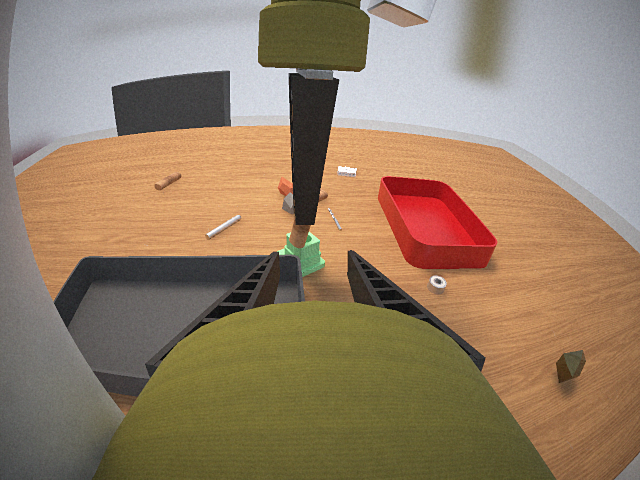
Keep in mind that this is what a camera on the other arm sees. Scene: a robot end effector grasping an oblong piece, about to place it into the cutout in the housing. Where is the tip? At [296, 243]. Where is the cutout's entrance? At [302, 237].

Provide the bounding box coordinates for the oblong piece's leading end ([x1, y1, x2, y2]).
[289, 238, 303, 248]

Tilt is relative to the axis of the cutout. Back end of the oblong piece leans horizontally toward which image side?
Right

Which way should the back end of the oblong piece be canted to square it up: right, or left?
It should be canted left.

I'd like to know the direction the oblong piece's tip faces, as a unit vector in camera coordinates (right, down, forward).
[-0.27, 0.78, 0.56]

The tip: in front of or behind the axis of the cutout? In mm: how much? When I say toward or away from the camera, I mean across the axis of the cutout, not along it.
13.1 mm in front

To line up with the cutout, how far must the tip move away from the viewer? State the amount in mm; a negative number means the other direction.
13.1

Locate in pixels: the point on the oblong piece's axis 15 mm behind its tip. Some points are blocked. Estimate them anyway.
[300, 230]

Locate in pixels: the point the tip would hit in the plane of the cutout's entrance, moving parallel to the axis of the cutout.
[296, 244]

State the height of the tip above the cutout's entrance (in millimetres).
1.8

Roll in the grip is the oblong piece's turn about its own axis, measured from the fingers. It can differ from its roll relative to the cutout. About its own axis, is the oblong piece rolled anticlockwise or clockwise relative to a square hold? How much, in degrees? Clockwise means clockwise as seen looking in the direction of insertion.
31° anticlockwise
